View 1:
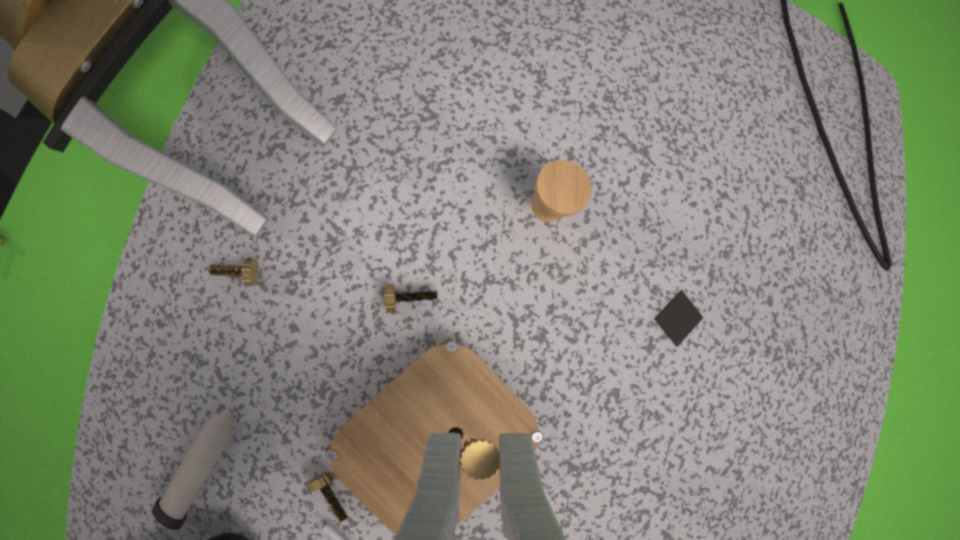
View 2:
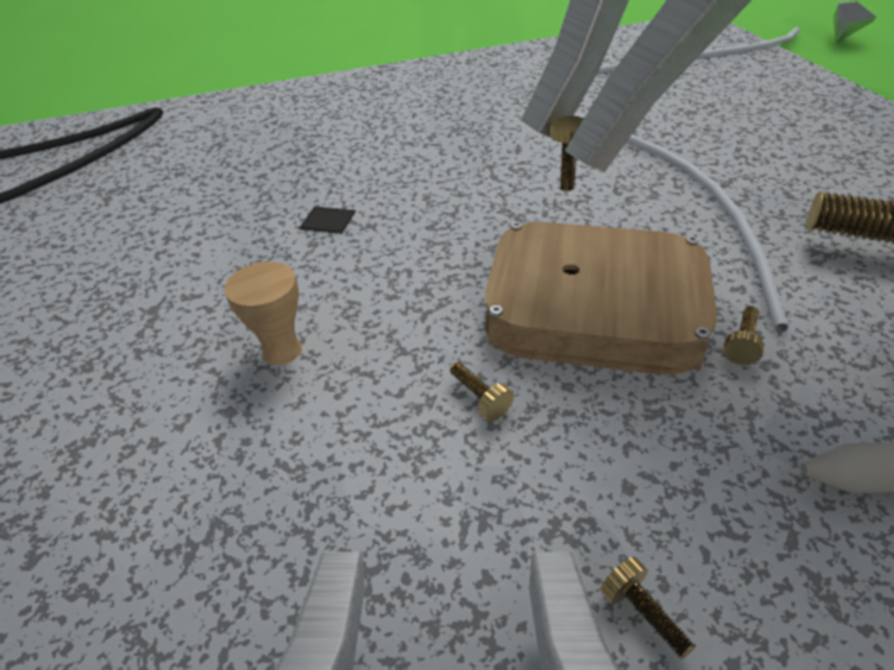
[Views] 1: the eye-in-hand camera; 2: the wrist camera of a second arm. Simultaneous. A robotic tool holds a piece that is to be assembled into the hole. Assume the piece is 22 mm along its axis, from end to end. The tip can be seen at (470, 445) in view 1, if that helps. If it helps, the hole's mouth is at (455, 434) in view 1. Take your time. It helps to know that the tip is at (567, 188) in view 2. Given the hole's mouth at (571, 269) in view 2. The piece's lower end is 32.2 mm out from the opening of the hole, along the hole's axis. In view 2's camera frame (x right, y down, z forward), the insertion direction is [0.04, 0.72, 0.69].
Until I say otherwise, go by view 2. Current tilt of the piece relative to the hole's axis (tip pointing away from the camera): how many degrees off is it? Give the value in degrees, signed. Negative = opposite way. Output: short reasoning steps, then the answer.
Tip at (567, 188)
20 mm back along its center line: (570, 128)
If it were straight, that would be at (573, 129)
The difference has a component of 1.3 px away from the camera
At about 1.51 px/mm, that's 1.3 / 1.51 = 0.9 mm
Its tail end leans asin(0.9 / 20) = 3° that way, so its tip points towards the camera
Answer: -3
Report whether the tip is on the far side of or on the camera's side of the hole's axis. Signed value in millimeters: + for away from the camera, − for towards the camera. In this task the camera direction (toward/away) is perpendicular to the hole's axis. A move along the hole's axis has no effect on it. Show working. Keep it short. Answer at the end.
Tip at (567, 188), hole at (571, 269)
Gap along the axis ≈ 32.2 mm
Pushed straight in, it lands at (559, 267)
Its miss has a component of 0.7 px away from the camera
Scale that way ≈ 1.71 px/mm
Offset = 0.7 / 1.71 = 0.4 mm
Answer: +0.4
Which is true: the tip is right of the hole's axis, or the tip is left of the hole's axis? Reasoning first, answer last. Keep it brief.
Tip at (567, 188), hole at (571, 269)
Gap along the axis ≈ 32.2 mm
Pushed straight in, it lands at (559, 267)
Its miss has a component of 11.8 px left
Scale that way ≈ 2.84 px/mm
Offset = 11.8 / 2.84 = 4.2 mm
Answer: left
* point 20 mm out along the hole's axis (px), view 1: (458, 445)
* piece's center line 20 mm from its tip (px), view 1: (480, 459)
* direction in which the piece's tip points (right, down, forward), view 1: [-0.16, 0.14, 0.98]
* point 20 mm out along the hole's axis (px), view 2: (576, 222)
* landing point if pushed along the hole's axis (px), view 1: (464, 428)
